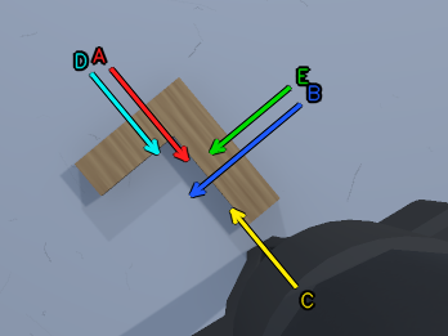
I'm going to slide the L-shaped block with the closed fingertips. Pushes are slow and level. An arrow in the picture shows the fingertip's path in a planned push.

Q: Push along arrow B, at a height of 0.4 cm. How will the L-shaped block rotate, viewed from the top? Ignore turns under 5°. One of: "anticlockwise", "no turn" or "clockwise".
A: clockwise

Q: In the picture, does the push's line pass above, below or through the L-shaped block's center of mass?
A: Below it

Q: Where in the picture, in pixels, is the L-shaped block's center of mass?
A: (180, 150)

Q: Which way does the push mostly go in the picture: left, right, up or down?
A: left

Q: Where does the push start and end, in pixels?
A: From (299, 105) to (192, 194)
